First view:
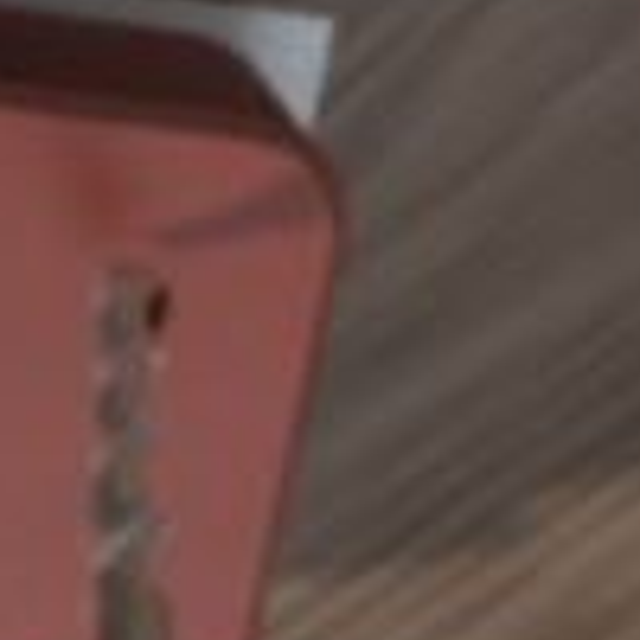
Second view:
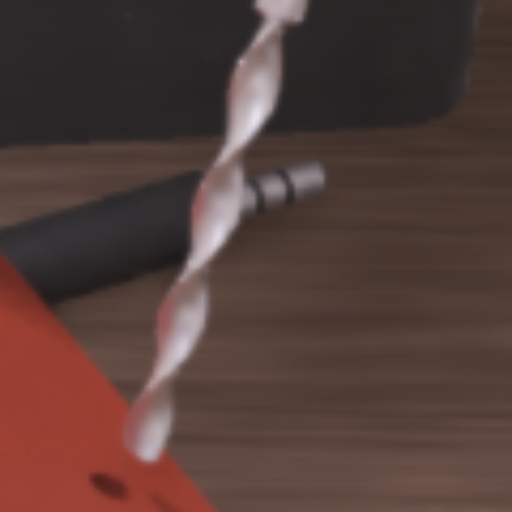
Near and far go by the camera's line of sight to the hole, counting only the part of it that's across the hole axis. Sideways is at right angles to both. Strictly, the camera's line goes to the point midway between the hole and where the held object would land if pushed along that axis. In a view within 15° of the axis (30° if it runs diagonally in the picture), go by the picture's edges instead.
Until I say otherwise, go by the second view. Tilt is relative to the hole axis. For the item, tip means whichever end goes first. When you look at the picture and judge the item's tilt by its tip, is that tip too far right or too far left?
The tip is too far right.

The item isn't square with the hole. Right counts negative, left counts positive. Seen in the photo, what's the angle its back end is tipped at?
9.2°

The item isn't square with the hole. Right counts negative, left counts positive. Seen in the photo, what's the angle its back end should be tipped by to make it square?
-9.2°

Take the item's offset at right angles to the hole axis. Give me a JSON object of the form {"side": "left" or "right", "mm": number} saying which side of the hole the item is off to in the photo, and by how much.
{"side": "right", "mm": 0.7}

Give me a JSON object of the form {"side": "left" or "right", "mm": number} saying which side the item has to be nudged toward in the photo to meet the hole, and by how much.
{"side": "left", "mm": 0.7}

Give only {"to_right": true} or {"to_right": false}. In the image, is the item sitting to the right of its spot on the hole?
{"to_right": true}

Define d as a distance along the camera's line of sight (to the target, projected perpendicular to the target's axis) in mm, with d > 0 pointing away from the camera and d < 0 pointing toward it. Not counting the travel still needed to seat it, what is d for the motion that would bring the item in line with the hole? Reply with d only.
-2.5

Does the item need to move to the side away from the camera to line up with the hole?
No

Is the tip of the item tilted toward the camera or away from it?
toward

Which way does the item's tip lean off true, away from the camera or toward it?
Toward
